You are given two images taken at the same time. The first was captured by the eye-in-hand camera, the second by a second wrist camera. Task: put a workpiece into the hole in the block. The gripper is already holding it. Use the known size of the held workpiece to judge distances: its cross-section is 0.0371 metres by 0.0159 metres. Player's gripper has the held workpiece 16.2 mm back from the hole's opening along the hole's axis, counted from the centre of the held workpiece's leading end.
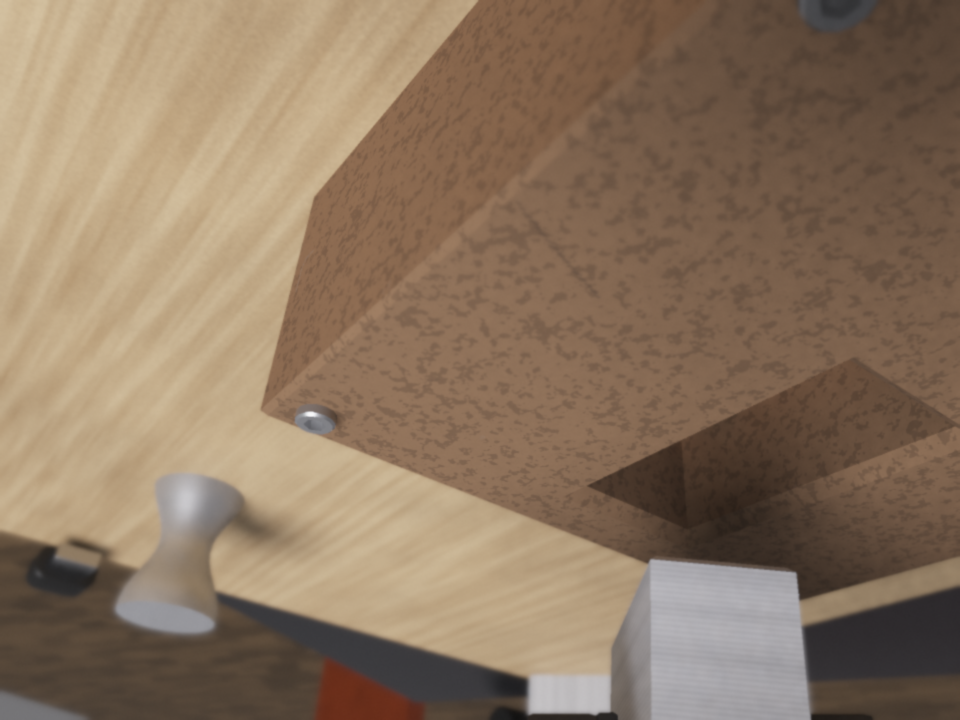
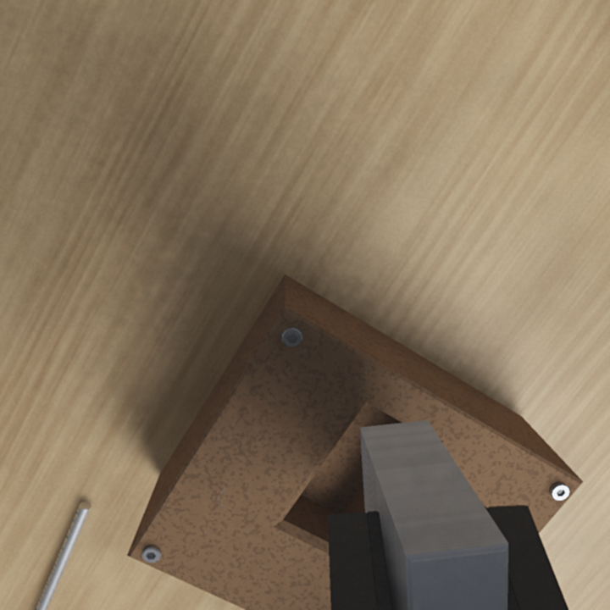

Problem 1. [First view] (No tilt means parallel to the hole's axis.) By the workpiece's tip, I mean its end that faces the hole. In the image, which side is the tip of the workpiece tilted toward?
Right
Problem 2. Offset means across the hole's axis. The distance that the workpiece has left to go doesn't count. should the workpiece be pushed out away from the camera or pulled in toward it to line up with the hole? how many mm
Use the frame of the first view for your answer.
pulled in toward the camera, 6.1 mm
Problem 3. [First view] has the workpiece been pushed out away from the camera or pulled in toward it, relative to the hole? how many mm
pushed out away from the camera, 6.1 mm
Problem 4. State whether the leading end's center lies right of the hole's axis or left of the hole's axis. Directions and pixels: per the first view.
left
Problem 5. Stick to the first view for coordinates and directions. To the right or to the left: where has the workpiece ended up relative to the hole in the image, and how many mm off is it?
To the left, 9.7 mm
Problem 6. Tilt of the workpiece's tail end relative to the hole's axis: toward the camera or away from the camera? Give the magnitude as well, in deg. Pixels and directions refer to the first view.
away, 2°
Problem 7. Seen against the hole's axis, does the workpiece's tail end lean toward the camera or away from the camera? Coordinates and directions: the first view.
away
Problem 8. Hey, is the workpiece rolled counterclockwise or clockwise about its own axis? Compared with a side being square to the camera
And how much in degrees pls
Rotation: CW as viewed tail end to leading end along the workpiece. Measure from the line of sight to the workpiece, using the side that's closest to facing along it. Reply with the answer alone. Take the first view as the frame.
clockwise, 11°
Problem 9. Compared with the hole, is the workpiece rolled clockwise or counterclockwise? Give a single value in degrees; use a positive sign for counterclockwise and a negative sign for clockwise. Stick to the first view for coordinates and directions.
37
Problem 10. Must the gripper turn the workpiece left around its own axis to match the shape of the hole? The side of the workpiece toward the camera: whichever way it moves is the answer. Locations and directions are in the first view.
no
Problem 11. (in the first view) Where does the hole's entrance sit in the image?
(754, 471)
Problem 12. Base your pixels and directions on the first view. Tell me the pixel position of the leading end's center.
(690, 610)
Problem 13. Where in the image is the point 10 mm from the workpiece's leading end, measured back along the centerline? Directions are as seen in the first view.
(692, 690)
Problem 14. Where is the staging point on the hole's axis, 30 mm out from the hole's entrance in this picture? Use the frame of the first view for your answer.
(783, 711)
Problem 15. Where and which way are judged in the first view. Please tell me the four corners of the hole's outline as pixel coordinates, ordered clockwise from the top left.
(582, 497), (848, 372), (959, 440), (688, 541)
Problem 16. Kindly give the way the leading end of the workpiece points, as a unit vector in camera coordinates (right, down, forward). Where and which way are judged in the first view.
[0.10, -0.84, 0.54]
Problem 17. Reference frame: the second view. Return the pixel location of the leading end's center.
(396, 492)
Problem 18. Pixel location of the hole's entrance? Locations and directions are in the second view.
(356, 484)
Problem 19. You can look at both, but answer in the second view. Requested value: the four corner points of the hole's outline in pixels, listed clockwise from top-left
(367, 405), (433, 442), (346, 556), (282, 524)
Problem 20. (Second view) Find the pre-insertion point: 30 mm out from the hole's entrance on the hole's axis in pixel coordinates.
(375, 567)
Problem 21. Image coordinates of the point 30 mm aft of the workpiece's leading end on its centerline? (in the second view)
(435, 589)
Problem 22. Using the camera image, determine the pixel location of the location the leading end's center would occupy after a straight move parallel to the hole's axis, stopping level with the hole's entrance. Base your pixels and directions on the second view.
(383, 455)
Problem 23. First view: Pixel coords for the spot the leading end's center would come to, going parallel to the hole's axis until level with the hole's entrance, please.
(682, 495)
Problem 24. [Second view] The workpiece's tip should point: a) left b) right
b
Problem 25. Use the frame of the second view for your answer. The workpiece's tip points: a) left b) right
a
